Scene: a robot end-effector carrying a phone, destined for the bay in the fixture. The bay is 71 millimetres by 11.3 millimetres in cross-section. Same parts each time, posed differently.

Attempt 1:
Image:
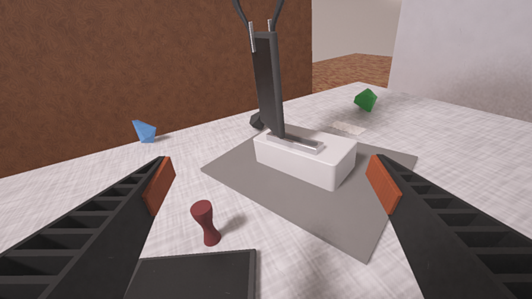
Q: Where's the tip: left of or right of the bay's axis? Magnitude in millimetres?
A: left, 25.8 mm
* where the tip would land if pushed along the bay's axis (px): (272, 136)
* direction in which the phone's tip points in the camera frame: [0.12, 0.85, 0.51]
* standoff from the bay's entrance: 11.4 mm

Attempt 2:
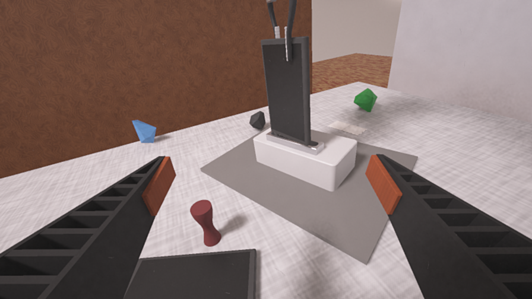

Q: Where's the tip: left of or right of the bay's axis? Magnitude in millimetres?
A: left, 4.3 mm
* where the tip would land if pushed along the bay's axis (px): (289, 140)
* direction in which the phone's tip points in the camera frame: [0.12, 0.87, 0.48]
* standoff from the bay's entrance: 4.0 mm

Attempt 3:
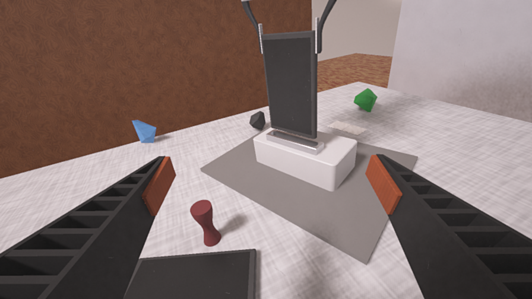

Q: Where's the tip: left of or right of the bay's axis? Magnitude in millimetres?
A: 0.0 mm
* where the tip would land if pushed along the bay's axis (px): (292, 138)
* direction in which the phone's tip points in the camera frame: [0.12, 0.85, 0.51]
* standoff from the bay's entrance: 8.3 mm

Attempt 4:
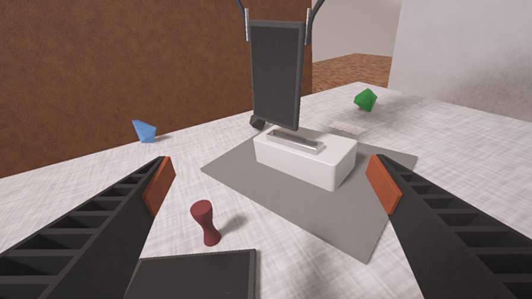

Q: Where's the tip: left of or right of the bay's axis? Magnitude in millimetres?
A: left, 21.5 mm
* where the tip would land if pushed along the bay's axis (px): (276, 137)
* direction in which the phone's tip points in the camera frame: [0.02, 0.83, 0.56]
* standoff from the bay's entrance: 20.5 mm

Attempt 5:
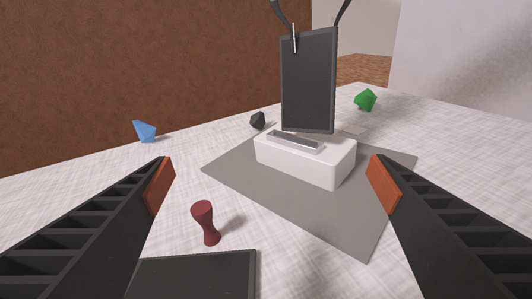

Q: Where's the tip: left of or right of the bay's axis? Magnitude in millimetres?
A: right, 16.8 mm
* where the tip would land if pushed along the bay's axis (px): (306, 138)
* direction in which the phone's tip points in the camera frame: [0.04, 0.96, 0.27]
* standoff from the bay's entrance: 9.5 mm

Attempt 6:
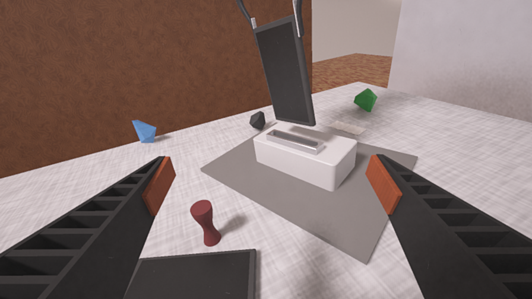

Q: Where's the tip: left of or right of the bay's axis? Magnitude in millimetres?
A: right, 2.9 mm
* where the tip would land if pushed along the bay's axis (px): (295, 136)
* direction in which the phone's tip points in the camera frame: [0.25, 0.86, 0.45]
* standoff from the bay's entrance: 20.4 mm

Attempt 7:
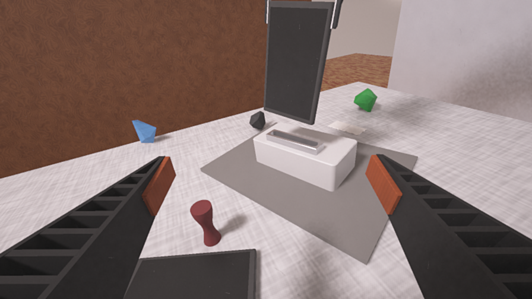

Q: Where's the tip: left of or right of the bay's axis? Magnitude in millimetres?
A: left, 5.0 mm
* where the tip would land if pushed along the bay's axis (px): (289, 141)
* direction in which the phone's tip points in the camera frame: [-0.05, 0.85, 0.52]
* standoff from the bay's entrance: 34.0 mm

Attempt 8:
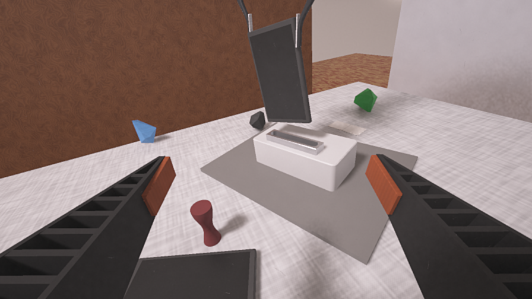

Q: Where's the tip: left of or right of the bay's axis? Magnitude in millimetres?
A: left, 4.4 mm
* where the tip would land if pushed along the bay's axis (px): (289, 133)
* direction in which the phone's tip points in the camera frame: [0.22, 0.88, 0.41]
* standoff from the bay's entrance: 17.1 mm
